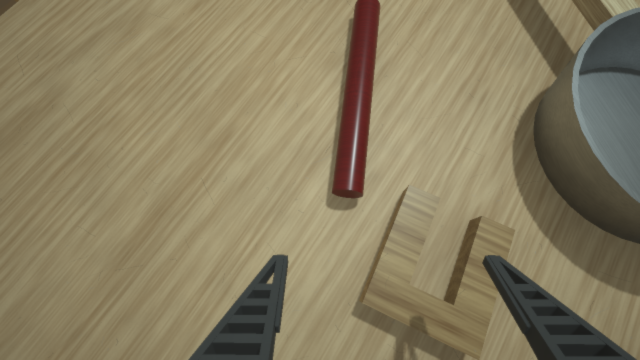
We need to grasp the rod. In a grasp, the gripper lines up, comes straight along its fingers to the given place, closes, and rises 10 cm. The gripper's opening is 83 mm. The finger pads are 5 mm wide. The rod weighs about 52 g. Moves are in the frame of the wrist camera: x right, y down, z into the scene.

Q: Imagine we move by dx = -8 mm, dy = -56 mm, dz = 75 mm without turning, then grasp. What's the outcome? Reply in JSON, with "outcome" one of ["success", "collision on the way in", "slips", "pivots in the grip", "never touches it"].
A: {"outcome": "slips"}

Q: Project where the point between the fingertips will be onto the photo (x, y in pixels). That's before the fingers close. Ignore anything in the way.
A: (350, 146)

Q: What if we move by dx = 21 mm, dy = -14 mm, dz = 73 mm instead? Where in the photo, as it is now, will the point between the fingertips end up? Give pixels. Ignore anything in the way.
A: (393, 209)

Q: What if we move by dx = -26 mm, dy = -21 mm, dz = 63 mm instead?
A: (322, 199)
